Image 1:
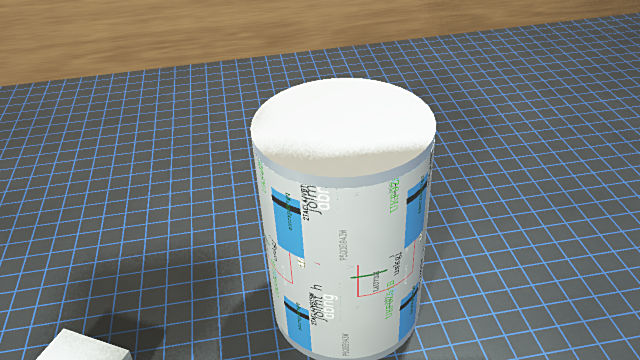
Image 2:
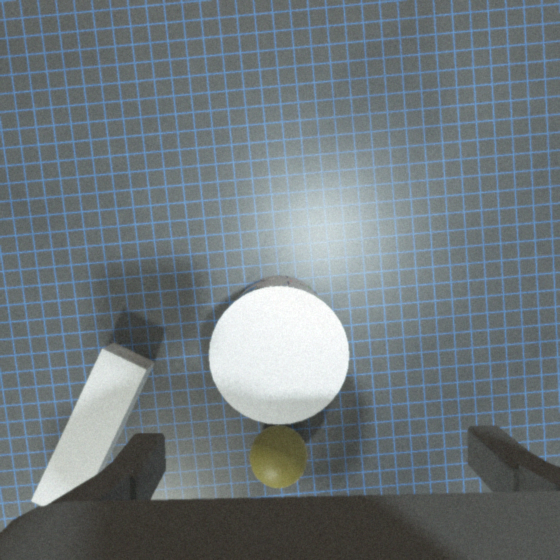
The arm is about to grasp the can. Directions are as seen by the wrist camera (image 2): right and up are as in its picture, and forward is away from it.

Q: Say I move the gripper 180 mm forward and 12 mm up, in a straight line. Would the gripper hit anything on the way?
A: Yes
